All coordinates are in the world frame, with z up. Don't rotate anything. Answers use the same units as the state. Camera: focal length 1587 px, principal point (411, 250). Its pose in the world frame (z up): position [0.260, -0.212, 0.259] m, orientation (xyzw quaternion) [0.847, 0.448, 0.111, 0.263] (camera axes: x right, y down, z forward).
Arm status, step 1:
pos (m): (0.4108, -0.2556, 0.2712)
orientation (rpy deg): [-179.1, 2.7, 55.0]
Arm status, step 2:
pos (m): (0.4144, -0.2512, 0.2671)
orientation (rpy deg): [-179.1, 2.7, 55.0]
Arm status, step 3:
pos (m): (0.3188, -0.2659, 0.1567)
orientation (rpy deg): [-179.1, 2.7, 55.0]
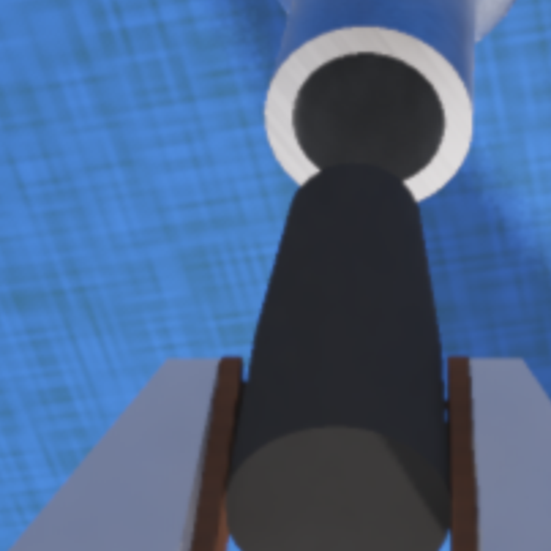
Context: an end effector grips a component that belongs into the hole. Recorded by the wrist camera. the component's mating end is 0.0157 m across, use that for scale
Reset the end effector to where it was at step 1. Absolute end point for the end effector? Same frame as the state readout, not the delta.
(0.4108, -0.2556, 0.2712)
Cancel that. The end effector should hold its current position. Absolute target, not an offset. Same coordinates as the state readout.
(0.3188, -0.2659, 0.1567)
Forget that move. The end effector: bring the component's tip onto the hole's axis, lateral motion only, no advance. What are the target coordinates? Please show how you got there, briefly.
Now at (0.3188, -0.2659, 0.1567)
Move by (0.0001, -0.0001, 0.0000)
x: 0.3188 + 0.0001 = 0.3189
y: -0.2659 - 0.0001 = -0.2660
z: 0.1567 + 0.0000 = 0.1567
Final answer: (0.3189, -0.2660, 0.1567)
